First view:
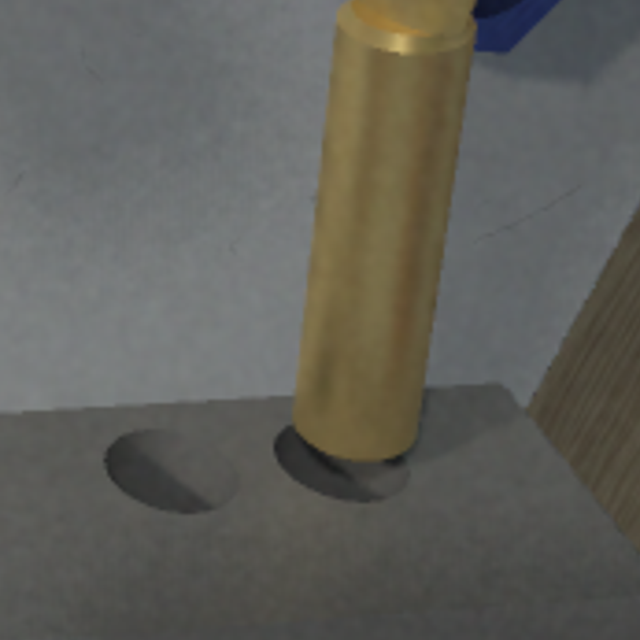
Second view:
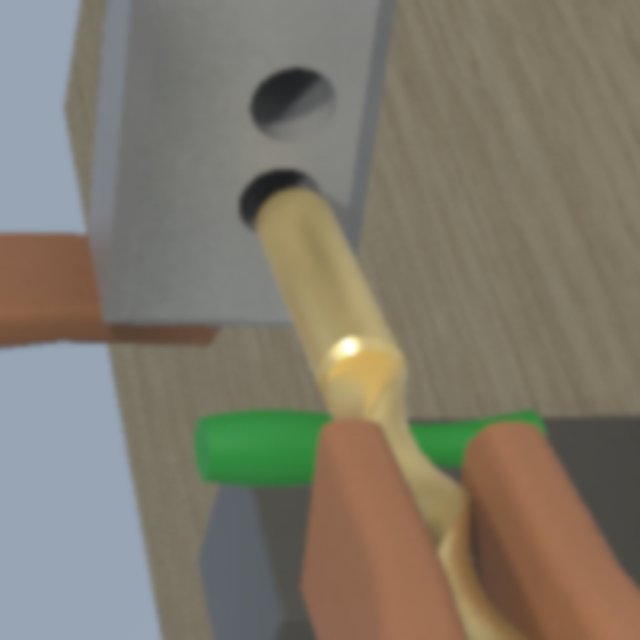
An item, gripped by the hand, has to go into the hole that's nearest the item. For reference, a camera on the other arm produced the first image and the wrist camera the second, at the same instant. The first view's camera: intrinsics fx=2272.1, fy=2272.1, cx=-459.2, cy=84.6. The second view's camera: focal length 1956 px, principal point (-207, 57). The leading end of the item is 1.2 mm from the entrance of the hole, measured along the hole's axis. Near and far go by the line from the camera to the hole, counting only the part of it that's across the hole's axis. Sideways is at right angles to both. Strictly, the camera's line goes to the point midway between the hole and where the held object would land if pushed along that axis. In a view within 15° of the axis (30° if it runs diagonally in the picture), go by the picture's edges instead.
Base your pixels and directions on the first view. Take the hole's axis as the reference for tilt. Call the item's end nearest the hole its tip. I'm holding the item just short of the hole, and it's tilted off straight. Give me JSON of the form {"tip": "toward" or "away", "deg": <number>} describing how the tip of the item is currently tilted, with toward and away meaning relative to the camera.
{"tip": "away", "deg": 3}

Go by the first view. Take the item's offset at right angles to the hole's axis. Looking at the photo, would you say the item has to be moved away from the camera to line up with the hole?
No

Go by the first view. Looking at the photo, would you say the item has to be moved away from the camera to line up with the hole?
No

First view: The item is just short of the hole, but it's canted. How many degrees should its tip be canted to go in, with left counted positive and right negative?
+5°

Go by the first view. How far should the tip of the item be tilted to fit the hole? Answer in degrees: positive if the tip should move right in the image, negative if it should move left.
-5°
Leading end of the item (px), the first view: (353, 431)
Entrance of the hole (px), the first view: (341, 459)
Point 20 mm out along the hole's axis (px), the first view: (409, 180)
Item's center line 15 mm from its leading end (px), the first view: (379, 228)
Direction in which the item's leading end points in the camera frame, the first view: [0.08, 0.86, 0.50]
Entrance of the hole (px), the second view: (280, 203)
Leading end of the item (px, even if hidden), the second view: (293, 219)
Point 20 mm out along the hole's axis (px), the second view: (322, 325)
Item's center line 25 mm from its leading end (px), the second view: (352, 353)
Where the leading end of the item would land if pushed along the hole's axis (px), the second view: (290, 213)
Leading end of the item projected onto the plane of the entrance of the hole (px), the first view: (349, 447)

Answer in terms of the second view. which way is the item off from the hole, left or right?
right
